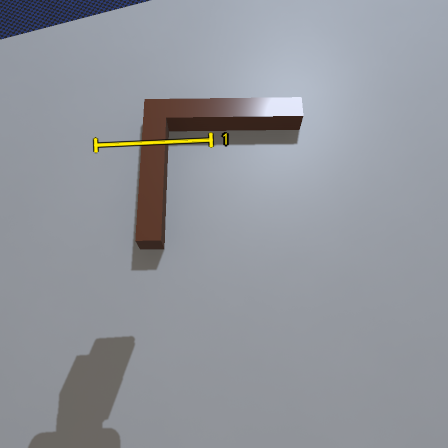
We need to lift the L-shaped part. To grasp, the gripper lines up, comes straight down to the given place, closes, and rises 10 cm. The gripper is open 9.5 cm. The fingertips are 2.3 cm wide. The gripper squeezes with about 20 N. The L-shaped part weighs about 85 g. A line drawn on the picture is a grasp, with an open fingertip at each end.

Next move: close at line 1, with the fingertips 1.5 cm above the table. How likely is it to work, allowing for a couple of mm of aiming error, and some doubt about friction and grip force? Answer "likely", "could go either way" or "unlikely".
likely
